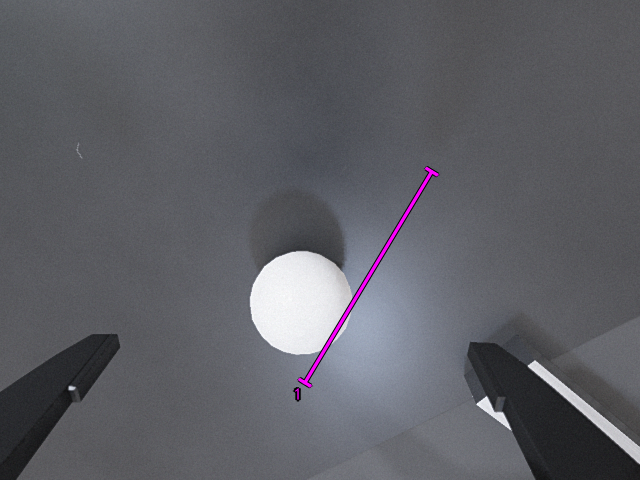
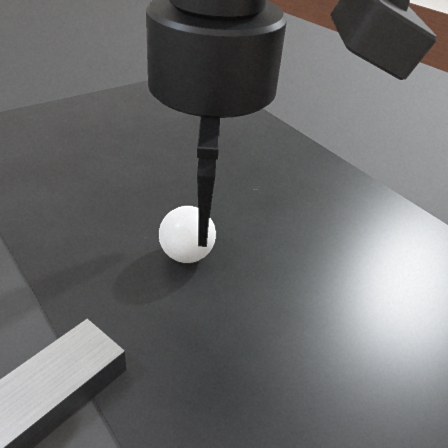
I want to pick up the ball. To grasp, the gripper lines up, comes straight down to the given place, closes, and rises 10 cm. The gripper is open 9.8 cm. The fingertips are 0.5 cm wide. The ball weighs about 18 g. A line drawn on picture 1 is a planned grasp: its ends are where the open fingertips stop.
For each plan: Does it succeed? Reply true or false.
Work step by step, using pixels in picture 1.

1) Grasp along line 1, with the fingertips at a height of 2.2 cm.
Open fingertips: (304, 382) and (431, 171)
Way in: clear.
The fingers overlap it by 1.0 cm from their tips.
They only catch its edge, so the first finger pushes it aside.
Answer: false
